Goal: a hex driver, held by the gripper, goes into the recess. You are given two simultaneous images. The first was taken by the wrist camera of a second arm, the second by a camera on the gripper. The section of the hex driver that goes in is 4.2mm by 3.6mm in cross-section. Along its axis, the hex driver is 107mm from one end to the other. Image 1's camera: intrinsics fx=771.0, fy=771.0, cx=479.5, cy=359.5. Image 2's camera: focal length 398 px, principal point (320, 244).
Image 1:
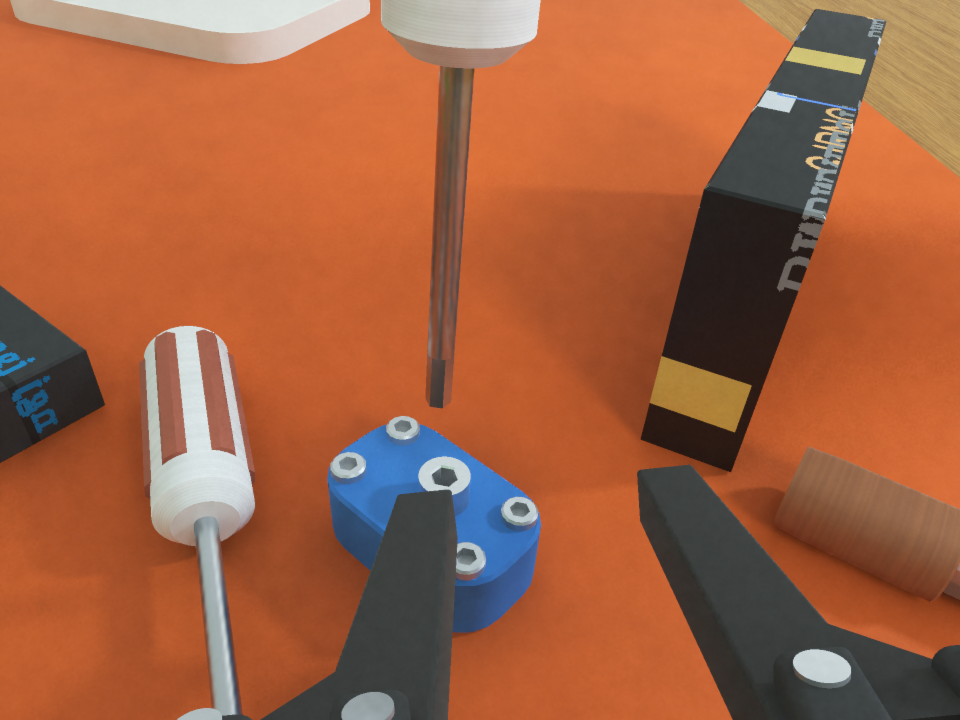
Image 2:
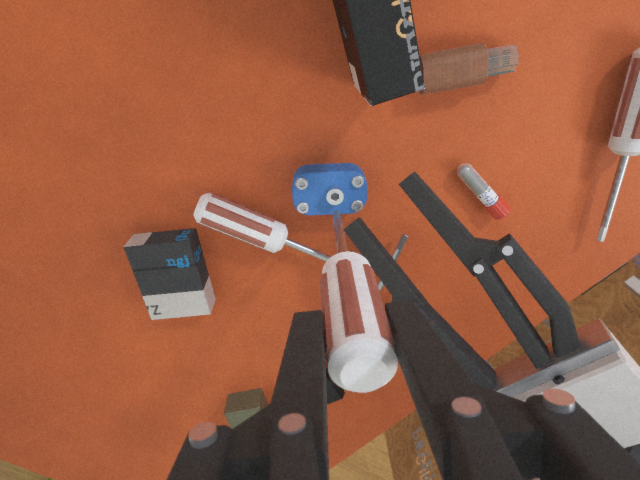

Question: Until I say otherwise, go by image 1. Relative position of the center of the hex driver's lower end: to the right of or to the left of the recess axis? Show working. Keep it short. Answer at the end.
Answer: Tip at (438, 401), recess at (444, 475)
Gap along the axis ≈ 18.2 mm
Pushed straight in, it lands at (436, 478)
Its miss has a component of 7.9 px to the left
Scale that way ≈ 5.69 px/mm
Offset = 7.9 / 5.69 = 1.4 mm
Final answer: Left
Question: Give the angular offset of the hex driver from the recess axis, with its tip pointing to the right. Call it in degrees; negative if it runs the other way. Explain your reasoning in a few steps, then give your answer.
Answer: Tip at (438, 401)
50 mm back along its center line: (455, 89)
If it were straight, that would be at (443, 92)
The difference has a component of 11.8 px to the right
At about 8.3 px/mm, that's 11.8 / 8.3 = 1.4 mm
Its rear end leans asin(1.4 / 50) = 2° that way, so its tip points to the left
Final answer: -2
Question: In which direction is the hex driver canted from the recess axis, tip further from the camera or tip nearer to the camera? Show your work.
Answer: If it were straight, the hex driver would be seen about 48° from end-on
It's seen about 49° from end-on
Its rear end leans 49 - 48 = 1° further from the camera, so its tip points nearer to the camera
Final answer: Nearer
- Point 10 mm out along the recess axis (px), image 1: (445, 435)
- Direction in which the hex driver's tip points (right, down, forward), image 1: [-0.08, 0.79, 0.61]
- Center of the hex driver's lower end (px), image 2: (336, 213)
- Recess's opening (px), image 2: (335, 197)
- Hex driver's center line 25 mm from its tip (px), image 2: (340, 235)
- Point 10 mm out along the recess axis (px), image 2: (336, 204)
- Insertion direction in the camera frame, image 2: [-0.03, -0.48, 0.87]
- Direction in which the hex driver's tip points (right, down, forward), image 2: [-0.03, -0.45, 0.89]
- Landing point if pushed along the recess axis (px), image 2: (333, 199)
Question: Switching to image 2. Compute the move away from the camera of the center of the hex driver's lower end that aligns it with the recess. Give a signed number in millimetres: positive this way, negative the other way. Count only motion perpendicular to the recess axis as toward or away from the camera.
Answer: -1.3
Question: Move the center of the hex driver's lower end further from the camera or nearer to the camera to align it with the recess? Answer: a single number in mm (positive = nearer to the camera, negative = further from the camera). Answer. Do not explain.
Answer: 1.3
